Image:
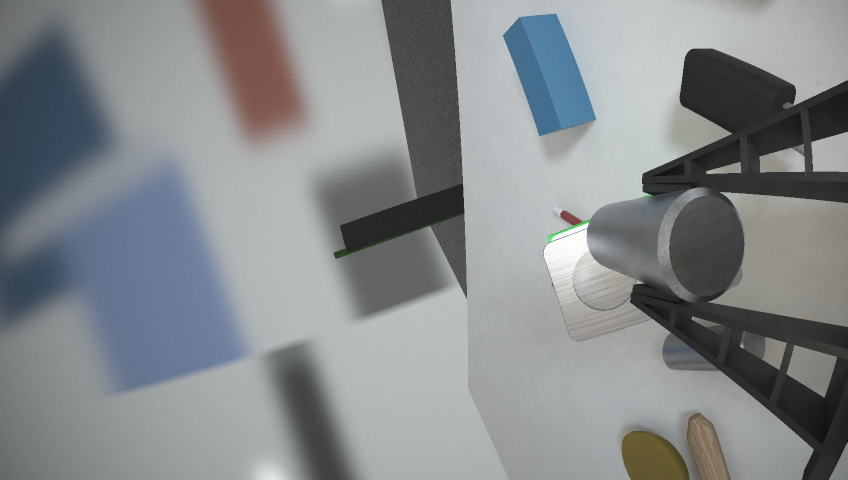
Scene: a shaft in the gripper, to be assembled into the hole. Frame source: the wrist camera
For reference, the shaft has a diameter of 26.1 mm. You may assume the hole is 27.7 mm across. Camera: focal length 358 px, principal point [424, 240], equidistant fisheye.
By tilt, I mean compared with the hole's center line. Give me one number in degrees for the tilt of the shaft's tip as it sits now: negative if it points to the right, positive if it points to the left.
+14°
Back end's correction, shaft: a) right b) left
b
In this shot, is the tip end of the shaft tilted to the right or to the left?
It's tilted to the left.
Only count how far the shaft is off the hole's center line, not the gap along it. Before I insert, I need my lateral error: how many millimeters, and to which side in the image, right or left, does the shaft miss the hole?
3.1 mm, right
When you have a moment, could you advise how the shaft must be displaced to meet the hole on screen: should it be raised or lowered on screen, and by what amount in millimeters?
Lowered, 18.1 mm
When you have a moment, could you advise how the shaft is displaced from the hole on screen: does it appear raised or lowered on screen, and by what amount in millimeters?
Raised, 18.1 mm
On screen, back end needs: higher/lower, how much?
Lower, 3°
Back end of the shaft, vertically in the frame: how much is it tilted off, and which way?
3°, up
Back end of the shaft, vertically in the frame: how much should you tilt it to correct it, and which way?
3°, down
